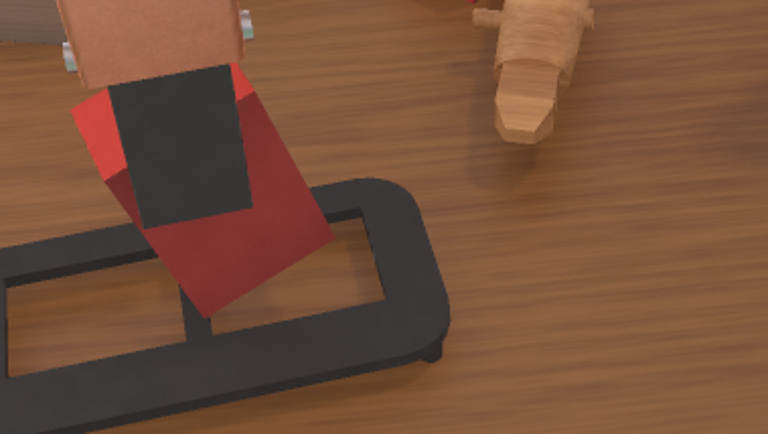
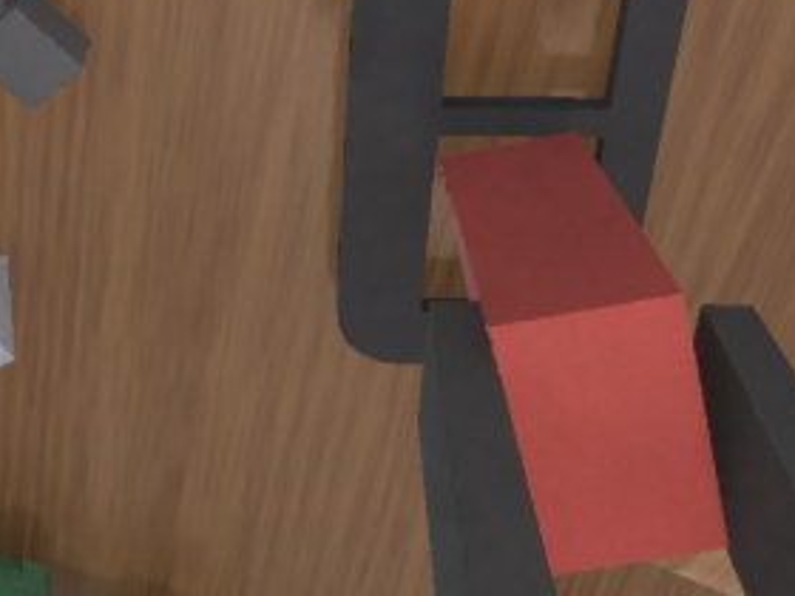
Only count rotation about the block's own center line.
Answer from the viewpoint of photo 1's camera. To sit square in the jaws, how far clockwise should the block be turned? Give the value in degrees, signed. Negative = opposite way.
14
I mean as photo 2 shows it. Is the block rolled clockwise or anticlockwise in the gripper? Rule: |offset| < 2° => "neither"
anticlockwise
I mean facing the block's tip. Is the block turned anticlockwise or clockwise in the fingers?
clockwise
